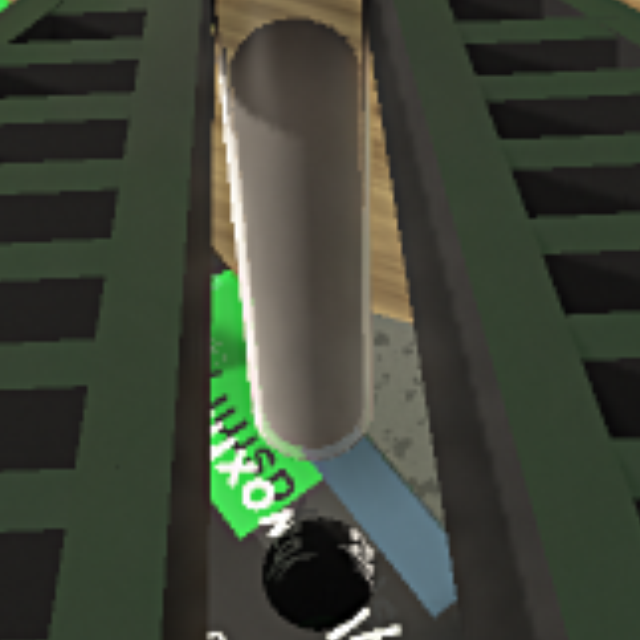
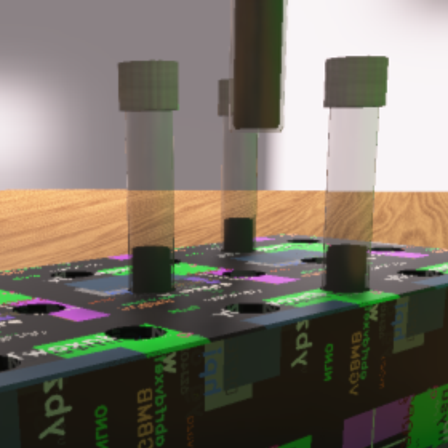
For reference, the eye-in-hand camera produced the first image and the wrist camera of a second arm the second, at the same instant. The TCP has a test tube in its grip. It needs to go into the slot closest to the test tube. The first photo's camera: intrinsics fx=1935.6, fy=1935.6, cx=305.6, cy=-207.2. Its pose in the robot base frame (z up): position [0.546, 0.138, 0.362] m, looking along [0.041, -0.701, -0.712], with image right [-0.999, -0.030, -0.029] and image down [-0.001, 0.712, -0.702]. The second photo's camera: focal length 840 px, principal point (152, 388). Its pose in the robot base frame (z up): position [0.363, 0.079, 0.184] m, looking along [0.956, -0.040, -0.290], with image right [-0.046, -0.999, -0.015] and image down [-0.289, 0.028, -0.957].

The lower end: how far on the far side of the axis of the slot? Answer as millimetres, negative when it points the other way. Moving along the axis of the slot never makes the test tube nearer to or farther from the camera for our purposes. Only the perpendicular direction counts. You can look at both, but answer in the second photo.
0
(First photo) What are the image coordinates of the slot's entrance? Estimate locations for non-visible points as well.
(319, 573)
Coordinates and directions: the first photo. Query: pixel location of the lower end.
(313, 408)
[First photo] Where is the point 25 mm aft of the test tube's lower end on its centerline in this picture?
(305, 274)
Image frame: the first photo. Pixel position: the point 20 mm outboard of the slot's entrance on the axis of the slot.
(314, 494)
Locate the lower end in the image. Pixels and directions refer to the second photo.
(256, 132)
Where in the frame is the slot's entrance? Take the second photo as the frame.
(252, 308)
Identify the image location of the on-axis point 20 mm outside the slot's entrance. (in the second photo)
(253, 220)
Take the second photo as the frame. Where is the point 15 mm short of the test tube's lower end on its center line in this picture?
(257, 59)
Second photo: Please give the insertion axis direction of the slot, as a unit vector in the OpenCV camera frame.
[0.02, 0.96, 0.29]
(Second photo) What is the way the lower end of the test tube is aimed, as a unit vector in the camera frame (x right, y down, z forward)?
[0.01, 0.96, 0.29]
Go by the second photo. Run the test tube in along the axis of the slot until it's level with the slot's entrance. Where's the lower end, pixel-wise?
(252, 308)
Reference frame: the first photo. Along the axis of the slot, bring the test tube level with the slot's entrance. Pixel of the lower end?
(322, 573)
